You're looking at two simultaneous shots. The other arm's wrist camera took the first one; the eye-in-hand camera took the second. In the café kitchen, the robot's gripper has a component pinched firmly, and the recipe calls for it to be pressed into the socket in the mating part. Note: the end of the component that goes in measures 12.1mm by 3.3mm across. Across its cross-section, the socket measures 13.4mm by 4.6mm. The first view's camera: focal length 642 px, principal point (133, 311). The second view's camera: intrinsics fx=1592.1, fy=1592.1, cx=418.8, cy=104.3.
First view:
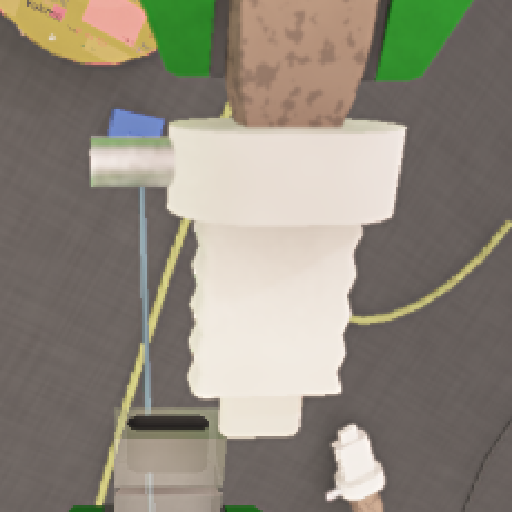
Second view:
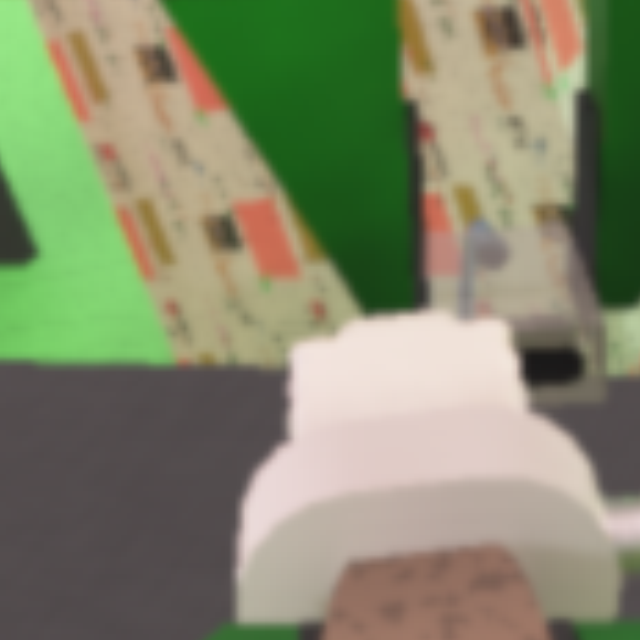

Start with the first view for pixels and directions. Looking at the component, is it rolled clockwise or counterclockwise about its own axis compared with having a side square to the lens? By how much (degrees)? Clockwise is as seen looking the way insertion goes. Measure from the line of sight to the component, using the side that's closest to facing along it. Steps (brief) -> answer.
Across its tip, its midline runs from (221, 432) to (295, 429)
Square to the camera, that would run from (220, 426) to (297, 435)
So it's rolled about 17° counterclockwise
Answer: 17° counterclockwise

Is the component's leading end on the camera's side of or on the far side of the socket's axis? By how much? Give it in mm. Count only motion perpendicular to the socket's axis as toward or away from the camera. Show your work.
The first view: tip at (258, 430), socket at (168, 422)
The second view: tip at (399, 329), socket at (524, 368)
Let g be the gap along the axis, d the offset away from the first view's camera, and s the offset to the right in the first view
s ≈ 14.0 mm
In the first view it looks -0.5 mm out along the axis: 0.83 g + 0.55 d - 0.04 s = -0.5
In the second view it looks -7.0 mm out along the axis: 0.45 g + 0.83 d - 0.33 s = -7.0
Solving: g = 3.1 mm, d = -4.5 mm
Answer: 4.5 mm to the camera's side

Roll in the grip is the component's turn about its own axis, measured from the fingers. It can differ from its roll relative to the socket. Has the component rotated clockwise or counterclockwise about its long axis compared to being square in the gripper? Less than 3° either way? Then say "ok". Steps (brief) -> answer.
Across its tip, its midline runs from (221, 432) to (295, 429)
Square in the fingers, that would run from (220, 429) to (296, 432)
So it's rolled about 7° counterclockwise
Answer: Counterclockwise

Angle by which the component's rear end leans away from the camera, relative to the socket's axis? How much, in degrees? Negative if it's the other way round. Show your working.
If it were straight, the component would be seen about 57° from end-on
It's seen about 59° from end-on
Its rear end leans 59 - 57 = 2° away from the camera, so its tip points towards the camera
Answer: 2
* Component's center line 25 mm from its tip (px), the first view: (272, 273)
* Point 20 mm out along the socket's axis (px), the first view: (172, 310)
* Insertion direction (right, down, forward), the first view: [-0.01, 0.91, 0.40]
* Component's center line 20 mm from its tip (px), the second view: (410, 430)
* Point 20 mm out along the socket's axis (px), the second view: (549, 463)
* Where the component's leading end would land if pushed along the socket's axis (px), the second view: (397, 317)
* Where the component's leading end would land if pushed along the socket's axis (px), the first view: (256, 448)
